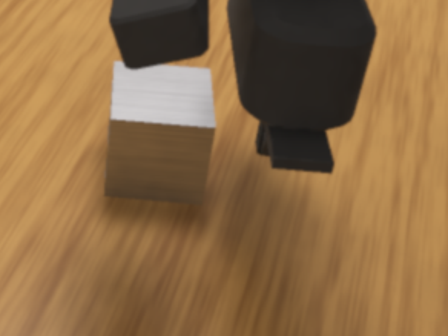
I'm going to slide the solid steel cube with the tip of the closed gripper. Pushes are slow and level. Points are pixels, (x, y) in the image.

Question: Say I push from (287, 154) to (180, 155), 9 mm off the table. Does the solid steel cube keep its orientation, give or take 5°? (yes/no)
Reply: yes

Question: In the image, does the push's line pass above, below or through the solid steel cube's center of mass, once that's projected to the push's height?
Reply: Through it

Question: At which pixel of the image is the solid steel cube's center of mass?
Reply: (157, 131)

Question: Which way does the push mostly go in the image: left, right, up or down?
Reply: left
